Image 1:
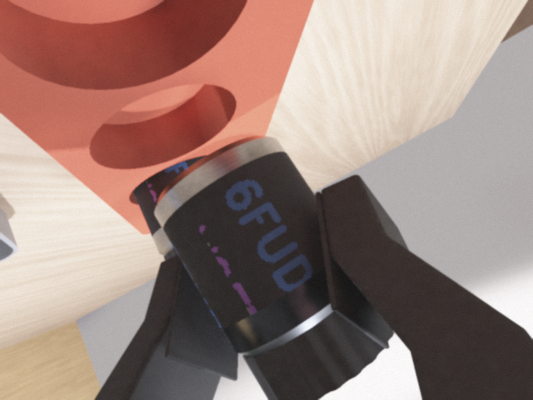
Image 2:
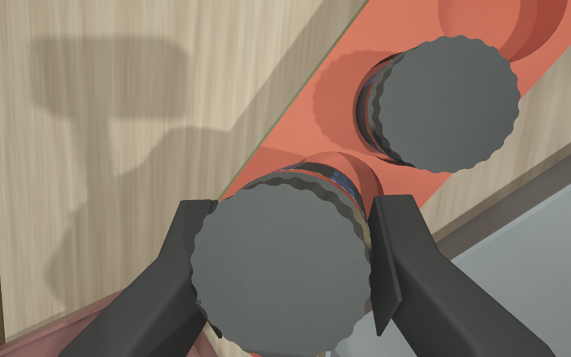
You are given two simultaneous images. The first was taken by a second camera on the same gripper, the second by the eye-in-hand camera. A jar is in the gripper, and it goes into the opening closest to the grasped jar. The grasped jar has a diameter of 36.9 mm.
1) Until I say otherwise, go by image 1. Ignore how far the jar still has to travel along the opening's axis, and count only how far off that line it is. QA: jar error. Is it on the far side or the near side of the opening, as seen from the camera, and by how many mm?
Near side, 3.4 mm

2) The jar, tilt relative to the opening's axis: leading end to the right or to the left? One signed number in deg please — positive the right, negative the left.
-7

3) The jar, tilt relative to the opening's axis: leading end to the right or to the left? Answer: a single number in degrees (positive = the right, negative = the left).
-7

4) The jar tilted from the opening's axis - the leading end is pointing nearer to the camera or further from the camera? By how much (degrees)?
1 deg nearer

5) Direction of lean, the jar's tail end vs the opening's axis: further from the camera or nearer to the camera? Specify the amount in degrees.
1 deg further

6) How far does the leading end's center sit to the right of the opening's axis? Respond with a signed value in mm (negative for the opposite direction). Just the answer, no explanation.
6.7
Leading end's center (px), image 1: (215, 173)
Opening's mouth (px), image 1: (168, 132)
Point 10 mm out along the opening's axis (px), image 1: (182, 163)
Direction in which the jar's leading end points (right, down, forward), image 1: [-0.53, -0.83, 0.14]
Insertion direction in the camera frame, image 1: [-0.43, -0.89, 0.17]
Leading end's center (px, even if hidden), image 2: (310, 214)
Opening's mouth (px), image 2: (330, 203)
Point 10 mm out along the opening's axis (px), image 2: (331, 210)
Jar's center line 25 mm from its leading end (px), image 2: (299, 233)
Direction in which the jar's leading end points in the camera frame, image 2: [0.20, -0.11, 0.97]
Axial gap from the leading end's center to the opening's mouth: 17.5 mm
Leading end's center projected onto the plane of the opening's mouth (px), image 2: (311, 201)
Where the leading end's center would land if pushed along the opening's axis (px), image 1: (188, 117)
